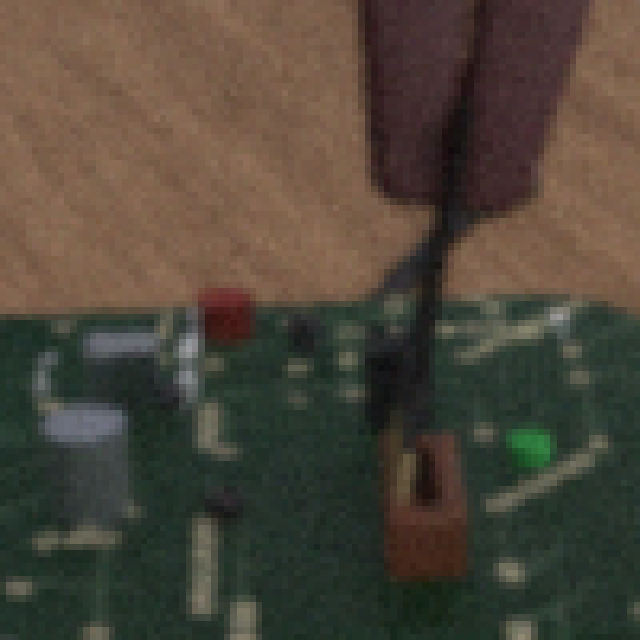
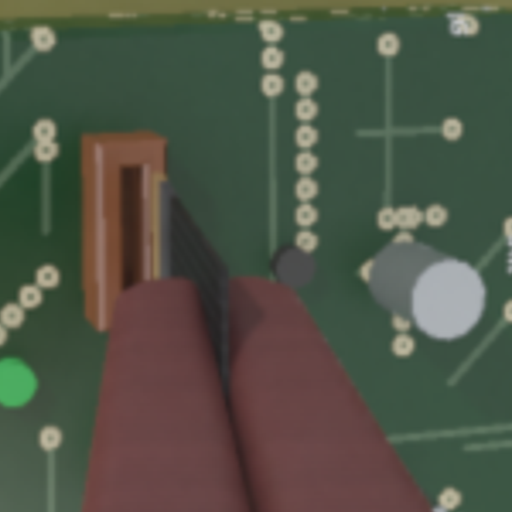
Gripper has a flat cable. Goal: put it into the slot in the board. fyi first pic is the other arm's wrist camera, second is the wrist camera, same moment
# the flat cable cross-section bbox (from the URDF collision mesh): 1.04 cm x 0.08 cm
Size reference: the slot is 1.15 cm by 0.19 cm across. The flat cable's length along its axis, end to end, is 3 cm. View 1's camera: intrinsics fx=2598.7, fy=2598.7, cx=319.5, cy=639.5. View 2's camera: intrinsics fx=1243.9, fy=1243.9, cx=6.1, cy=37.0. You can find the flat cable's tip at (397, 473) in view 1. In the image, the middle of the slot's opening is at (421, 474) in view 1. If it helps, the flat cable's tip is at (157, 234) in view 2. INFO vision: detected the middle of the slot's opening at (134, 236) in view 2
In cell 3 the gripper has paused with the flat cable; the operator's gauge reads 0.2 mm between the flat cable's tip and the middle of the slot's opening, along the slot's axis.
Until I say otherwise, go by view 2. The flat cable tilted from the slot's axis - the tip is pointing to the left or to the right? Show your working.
Tip at (157, 234)
30 mm back along its center line: (224, 355)
If it were straight, that would be at (315, 350)
The difference has a component of 88.1 px to the left
At about 16.25 px/mm, that's 88.1 / 16.25 = 5.4 mm
Its tail end leans asin(5.4 / 30) = 10° that way, so its tip points to the right
Final answer: right
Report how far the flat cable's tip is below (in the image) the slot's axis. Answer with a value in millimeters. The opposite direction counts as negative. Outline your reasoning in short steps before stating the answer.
Tip at (157, 234), slot at (134, 236)
Gap along the axis ≈ 0.2 mm
Pushed straight in, it lands at (156, 234)
Its miss has a component of 1.6 px toward the top of the picture
Scale that way ≈ 12.03 px/mm
Offset = 1.6 / 12.03 = 0.1 mm
Final answer: -0.1
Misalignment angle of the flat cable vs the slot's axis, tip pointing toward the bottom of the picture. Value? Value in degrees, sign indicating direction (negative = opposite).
0
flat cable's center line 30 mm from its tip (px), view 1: (464, 101)
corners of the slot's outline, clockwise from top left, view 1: (405, 444), (429, 443), (438, 506), (413, 507)
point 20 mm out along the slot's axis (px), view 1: (417, 230)
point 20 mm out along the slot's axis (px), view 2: (221, 305)
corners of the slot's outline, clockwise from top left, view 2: (122, 167), (144, 166), (146, 305), (124, 306)
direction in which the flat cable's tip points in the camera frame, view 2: [-0.01, -0.07, 1.00]
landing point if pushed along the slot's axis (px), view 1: (397, 476)
